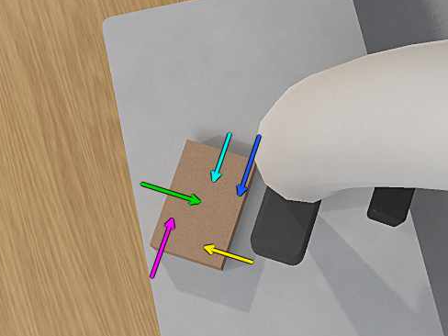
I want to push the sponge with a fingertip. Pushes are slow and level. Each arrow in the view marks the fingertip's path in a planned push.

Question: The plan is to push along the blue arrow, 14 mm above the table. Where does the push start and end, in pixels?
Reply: From [259, 136] to [239, 194]

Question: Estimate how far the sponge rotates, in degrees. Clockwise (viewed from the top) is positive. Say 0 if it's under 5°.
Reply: 14
